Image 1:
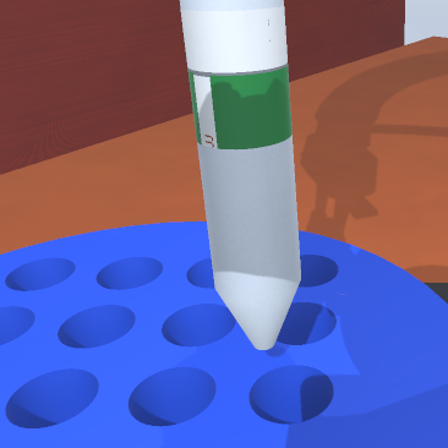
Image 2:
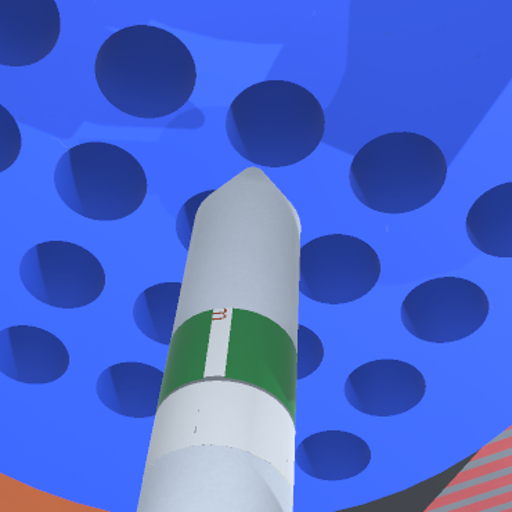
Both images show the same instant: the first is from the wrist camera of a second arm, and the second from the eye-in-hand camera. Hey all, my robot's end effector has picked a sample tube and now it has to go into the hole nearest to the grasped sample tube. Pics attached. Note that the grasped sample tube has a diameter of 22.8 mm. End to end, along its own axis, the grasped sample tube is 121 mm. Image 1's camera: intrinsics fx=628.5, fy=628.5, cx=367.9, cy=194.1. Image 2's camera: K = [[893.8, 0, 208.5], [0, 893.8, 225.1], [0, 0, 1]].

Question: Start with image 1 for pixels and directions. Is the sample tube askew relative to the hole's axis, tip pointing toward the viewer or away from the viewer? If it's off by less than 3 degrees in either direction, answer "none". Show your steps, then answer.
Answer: If it were straight, the sample tube would be seen about 53° from end-on
It's seen about 55° from end-on
Its rear end leans 55 - 53 = 2° away from the viewer, so its tip points toward the viewer
Final answer: none
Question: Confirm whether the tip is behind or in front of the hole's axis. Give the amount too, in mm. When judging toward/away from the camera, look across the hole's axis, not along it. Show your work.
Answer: Image 1: tip at (264, 344), hole at (291, 392)
Image 2: tip at (253, 177), hole at (275, 124)
Let g be the gap along the axis, d the offset away from image 1's camera, and s the offset to the right in image 1
s ≈ -6.5 mm
In image 1 it looks 13.7 mm out along the axis: 0.75 g + 0.66 d + 0.02 s = 13.7
In image 2 it looks -5.2 mm across the axis (right is positive): -0.96 d + 0.28 s = -5.2
Solving: g = 15.3 mm, d = 3.5 mm
Final answer: behind, 3.5 mm
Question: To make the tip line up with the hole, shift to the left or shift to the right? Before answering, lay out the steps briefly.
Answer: Tip at (264, 344), hole at (291, 392)
Gap along the axis ≈ 15.3 mm
Pushed straight in, it lands at (268, 387)
Its miss has a component of 23.1 px to the left
Scale that way ≈ 3.54 px/mm
Offset = 23.1 / 3.54 = 6.5 mm
Final answer: right
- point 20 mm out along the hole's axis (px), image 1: (287, 335)
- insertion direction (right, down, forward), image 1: [0.00, 0.91, 0.41]
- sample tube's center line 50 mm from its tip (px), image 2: (237, 319)
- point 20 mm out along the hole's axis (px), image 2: (275, 168)
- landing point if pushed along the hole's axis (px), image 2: (254, 144)
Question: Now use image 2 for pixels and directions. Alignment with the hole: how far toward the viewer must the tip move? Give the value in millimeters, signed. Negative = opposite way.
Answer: 5.4
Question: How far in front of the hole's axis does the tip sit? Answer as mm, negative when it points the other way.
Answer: -5.4
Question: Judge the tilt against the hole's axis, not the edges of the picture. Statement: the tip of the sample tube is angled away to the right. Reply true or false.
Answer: true
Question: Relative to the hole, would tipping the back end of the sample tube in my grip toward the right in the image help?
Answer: Yes
